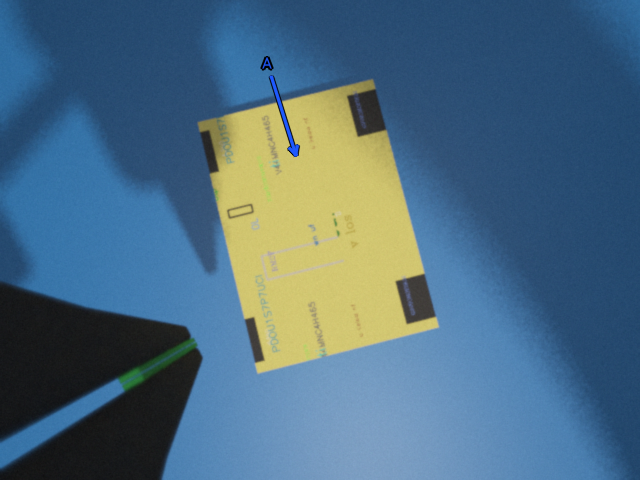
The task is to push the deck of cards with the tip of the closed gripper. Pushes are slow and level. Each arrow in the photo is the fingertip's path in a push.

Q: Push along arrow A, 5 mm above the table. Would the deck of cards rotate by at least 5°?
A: No.
